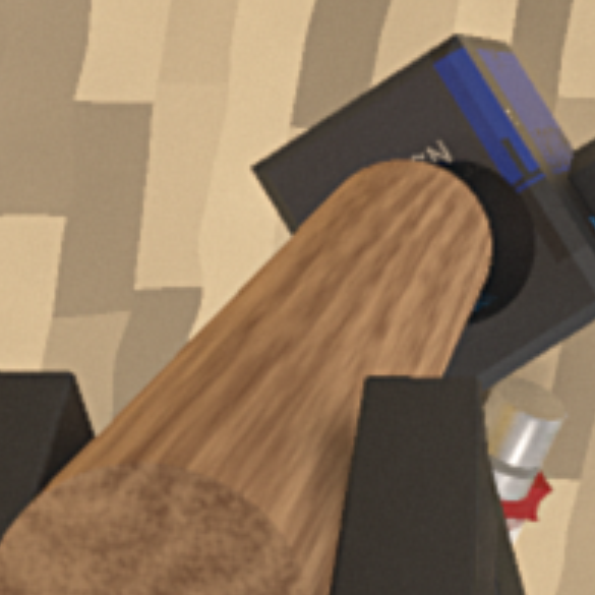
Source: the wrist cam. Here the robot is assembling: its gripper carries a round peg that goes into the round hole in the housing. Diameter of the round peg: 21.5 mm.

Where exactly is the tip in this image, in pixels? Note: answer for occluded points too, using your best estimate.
(404, 245)
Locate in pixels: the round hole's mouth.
(453, 242)
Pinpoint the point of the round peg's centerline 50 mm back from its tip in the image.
(327, 358)
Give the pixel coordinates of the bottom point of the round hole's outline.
(453, 326)
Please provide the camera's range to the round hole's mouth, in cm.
25.1 cm
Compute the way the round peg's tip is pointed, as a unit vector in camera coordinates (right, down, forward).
[0.02, -0.10, 0.99]
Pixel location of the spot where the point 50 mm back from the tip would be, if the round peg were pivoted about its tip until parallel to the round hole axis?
(283, 285)
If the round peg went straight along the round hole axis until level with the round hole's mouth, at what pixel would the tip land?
(436, 235)
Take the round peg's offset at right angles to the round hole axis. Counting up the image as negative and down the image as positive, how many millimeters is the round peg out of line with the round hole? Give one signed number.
-1.0 mm
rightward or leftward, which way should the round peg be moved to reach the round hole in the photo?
rightward
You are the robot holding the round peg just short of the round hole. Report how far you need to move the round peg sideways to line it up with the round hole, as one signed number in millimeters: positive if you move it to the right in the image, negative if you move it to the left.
+2.3 mm
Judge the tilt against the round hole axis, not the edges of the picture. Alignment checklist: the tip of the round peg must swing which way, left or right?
right
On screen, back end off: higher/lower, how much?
Lower, 8°
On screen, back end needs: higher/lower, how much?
Higher, 8°
